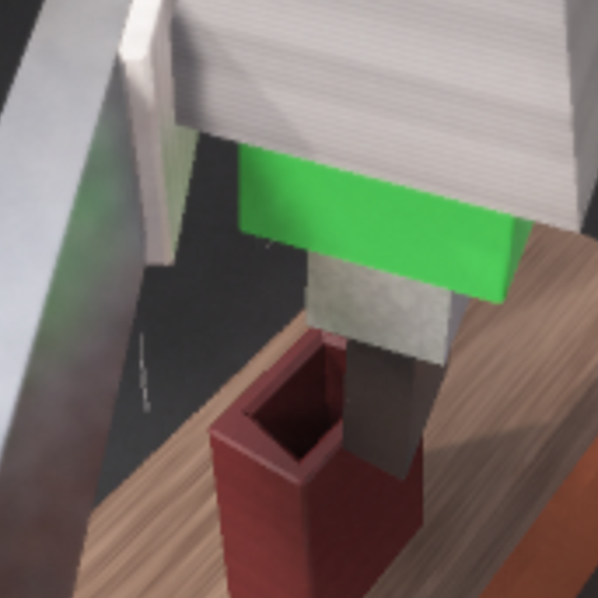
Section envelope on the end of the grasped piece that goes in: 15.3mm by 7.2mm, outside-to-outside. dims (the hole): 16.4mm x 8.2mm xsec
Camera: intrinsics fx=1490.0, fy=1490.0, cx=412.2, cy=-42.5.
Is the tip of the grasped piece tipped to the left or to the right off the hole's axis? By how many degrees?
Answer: 4 degrees left
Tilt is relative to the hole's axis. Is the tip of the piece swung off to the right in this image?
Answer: No.
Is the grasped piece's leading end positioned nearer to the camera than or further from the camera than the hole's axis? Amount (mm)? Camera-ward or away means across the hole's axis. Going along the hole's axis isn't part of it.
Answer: 6.9 mm nearer
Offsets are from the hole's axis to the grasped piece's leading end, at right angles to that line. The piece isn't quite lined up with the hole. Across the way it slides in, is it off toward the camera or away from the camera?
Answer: toward
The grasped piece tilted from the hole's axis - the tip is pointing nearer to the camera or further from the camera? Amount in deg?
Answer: 3 degrees further
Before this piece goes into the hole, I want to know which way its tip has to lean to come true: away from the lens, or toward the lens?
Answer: Toward the lens
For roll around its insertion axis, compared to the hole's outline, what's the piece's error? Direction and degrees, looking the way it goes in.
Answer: Counterclockwise 17°
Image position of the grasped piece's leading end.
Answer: (393, 416)
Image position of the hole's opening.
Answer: (317, 389)
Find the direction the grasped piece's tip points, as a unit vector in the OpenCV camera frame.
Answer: [-0.06, 0.83, 0.56]
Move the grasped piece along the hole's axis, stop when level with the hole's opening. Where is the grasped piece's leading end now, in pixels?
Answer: (394, 434)
